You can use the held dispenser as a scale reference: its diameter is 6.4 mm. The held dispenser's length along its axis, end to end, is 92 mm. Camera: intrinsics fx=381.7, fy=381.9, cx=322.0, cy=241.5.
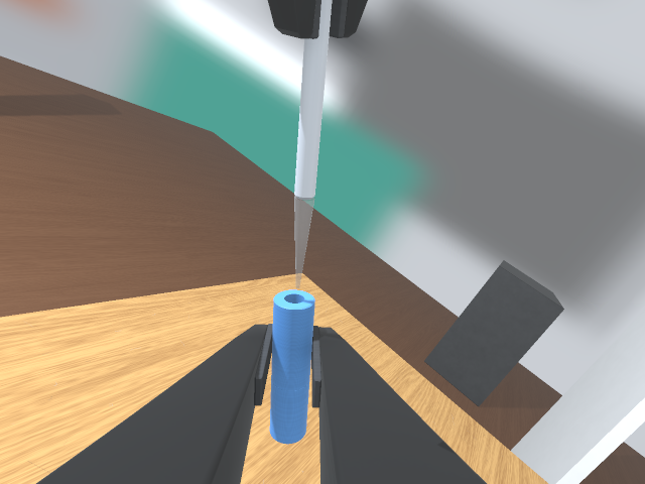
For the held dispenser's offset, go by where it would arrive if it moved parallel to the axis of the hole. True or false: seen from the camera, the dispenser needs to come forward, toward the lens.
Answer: False
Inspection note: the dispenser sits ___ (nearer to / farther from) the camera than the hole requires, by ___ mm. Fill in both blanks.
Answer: Nearer to, 1.4 mm
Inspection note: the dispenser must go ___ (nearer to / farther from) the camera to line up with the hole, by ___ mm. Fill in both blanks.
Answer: Farther from, 1.4 mm
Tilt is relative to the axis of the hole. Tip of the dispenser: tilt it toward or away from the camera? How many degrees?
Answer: Toward, 5°
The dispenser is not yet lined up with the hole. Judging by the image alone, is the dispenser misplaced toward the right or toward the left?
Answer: Toward the right
